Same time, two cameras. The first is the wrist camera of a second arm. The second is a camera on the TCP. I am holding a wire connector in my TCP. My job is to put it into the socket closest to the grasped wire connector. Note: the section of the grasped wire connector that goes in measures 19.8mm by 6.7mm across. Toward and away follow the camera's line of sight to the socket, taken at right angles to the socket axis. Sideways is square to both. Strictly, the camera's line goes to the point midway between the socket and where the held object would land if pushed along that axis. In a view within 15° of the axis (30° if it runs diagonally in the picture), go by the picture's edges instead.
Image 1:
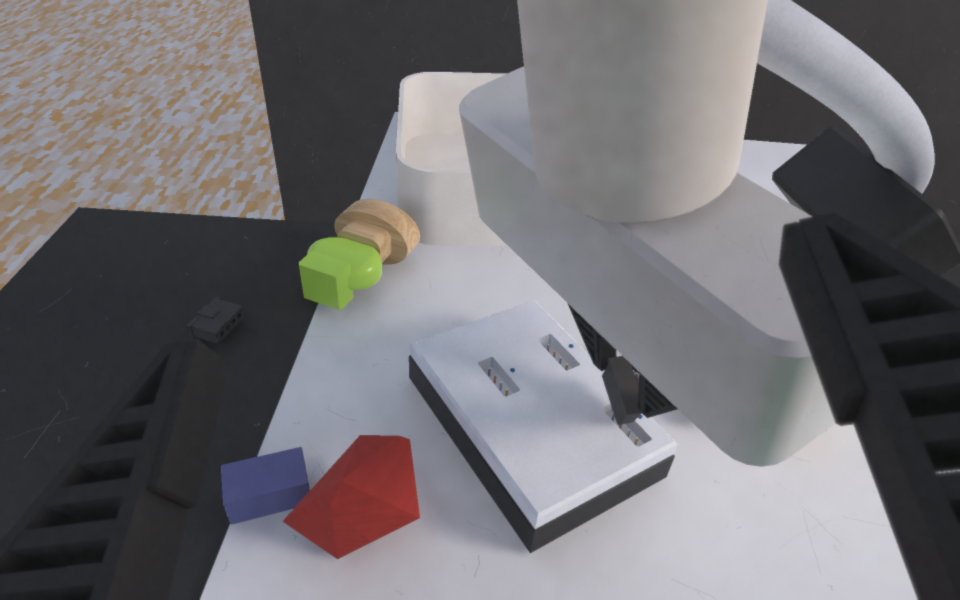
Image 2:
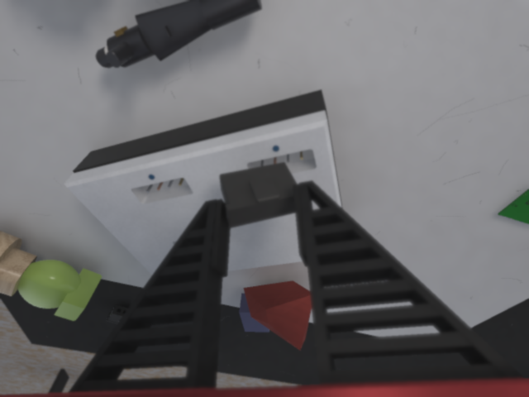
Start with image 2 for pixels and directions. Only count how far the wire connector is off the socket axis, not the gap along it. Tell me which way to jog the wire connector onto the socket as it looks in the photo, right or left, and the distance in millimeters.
Right, 8.3 millimeters
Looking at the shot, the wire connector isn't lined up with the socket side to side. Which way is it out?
Left
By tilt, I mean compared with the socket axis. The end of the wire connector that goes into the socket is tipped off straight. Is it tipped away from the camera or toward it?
toward
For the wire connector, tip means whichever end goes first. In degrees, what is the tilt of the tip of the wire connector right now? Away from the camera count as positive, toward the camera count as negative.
-4°
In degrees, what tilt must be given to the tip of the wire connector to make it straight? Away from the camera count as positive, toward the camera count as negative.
+4°
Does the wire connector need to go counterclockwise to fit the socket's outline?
Yes
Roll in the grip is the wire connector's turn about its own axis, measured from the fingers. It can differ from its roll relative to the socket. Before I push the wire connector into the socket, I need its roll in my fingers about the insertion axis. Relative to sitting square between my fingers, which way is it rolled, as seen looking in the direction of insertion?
Clockwise
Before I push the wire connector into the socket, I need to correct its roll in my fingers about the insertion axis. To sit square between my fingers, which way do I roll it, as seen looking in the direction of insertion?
Counterclockwise
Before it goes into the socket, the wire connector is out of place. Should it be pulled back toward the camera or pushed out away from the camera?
Pulled back
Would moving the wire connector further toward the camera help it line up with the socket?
Yes
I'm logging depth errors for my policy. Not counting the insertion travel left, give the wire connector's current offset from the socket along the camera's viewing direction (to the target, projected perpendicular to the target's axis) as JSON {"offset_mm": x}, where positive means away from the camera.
{"offset_mm": 1.2}
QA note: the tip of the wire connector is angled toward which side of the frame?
Left
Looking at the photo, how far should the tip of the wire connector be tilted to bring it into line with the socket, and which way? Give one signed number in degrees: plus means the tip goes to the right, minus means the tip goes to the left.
21°
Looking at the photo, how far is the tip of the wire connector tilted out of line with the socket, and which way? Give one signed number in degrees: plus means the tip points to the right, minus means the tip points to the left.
-21°
